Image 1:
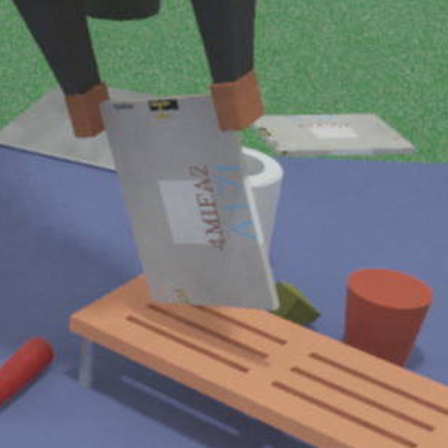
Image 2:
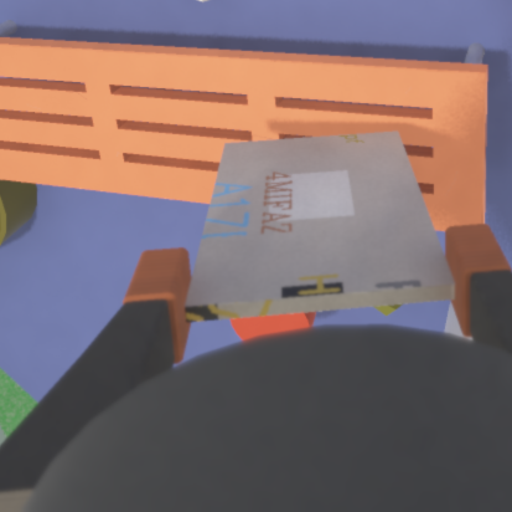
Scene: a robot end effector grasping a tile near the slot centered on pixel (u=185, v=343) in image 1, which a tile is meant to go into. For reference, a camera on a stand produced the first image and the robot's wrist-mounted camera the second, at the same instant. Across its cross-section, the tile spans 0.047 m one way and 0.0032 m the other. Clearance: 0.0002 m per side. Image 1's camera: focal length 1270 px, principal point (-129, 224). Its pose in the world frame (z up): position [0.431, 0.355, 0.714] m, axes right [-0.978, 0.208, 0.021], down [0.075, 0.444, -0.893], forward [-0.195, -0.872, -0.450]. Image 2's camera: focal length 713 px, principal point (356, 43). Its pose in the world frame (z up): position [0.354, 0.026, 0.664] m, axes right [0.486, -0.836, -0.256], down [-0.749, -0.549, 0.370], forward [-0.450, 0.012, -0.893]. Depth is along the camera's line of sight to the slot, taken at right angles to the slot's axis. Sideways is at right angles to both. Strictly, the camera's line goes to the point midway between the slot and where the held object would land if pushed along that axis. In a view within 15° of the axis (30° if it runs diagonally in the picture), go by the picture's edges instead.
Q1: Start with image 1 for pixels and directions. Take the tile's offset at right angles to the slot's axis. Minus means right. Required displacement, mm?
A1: 6.9 mm
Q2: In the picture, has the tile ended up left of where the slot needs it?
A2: No
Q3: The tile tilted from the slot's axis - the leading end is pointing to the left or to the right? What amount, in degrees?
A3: Right, 21 degrees
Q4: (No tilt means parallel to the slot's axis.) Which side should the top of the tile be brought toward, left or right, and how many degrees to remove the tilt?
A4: Right, 21°
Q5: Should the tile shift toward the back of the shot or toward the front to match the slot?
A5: Toward the back
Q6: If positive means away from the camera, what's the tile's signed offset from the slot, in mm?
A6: -0.9 mm
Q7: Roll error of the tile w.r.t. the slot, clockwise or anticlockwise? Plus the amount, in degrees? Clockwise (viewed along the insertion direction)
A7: 0 degrees
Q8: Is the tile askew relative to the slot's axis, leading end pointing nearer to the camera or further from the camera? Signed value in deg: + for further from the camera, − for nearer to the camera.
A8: -3
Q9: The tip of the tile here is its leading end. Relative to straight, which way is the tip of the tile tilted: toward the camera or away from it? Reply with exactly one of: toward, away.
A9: toward
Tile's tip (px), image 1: (213, 304)
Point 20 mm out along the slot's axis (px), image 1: (193, 292)
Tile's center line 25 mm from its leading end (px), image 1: (195, 235)
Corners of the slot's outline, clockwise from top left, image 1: (124, 318), (130, 315), (251, 369), (245, 373)
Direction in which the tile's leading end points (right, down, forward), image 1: [0.30, 0.91, 0.28]
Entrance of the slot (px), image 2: (351, 107)
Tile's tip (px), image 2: (312, 142)
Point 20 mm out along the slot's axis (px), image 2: (331, 141)
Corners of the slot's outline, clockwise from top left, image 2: (274, 96), (432, 108), (432, 119), (275, 107)
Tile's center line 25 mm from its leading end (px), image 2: (314, 182)
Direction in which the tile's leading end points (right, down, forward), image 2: [-0.08, -0.25, 0.96]
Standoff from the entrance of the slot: 17.2 mm
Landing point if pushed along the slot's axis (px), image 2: (330, 113)
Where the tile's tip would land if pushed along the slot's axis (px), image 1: (206, 348)
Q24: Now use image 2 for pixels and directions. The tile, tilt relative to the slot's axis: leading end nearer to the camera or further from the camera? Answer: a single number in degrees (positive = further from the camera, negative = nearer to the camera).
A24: 16
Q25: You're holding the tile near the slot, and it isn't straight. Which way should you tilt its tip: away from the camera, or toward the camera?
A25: toward
